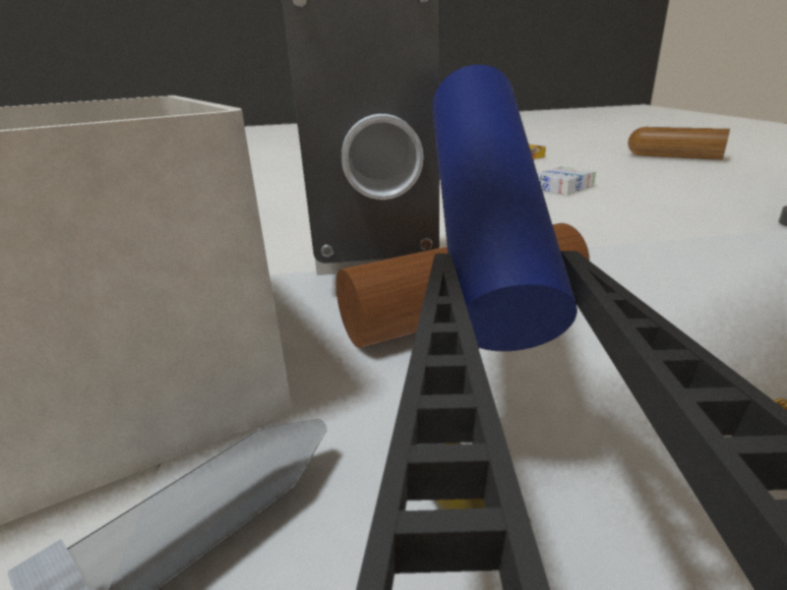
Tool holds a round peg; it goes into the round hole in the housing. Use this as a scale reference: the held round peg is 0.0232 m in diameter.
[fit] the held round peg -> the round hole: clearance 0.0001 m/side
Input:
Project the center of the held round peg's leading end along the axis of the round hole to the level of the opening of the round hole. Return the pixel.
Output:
(457, 99)
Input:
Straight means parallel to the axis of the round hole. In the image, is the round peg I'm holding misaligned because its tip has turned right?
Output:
Yes
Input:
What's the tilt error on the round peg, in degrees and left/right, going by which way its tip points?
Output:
4° right
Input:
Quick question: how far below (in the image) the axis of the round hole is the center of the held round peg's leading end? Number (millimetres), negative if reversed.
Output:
-18.7
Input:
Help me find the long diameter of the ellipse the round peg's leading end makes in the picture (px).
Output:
83
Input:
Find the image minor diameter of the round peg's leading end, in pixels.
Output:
71
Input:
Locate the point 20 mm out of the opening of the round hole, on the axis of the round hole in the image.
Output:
(387, 170)
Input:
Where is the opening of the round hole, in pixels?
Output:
(382, 159)
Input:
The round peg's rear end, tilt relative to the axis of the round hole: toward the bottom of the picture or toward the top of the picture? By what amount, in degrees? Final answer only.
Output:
27° down
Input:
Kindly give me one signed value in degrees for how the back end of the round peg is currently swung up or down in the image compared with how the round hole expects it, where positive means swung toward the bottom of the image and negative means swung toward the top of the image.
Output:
+27°
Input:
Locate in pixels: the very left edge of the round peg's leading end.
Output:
(432, 103)
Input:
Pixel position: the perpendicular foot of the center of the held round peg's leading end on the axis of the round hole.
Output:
(387, 171)
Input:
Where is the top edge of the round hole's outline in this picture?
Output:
(382, 122)
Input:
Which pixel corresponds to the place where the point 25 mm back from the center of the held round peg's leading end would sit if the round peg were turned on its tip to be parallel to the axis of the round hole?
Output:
(496, 112)
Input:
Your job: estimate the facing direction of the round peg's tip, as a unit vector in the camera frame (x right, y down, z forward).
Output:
[-0.01, -0.80, 0.60]
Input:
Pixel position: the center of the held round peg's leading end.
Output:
(472, 104)
